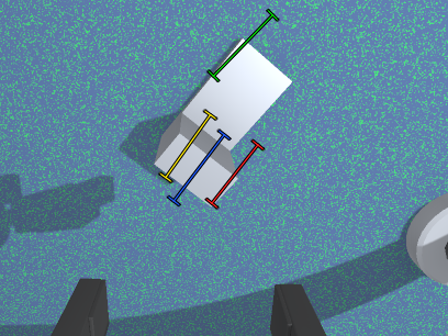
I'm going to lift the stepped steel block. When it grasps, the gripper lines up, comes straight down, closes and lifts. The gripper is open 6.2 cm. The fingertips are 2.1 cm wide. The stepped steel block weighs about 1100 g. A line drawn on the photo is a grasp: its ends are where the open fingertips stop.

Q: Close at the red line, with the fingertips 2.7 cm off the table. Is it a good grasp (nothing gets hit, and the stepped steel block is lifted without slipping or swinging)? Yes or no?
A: No
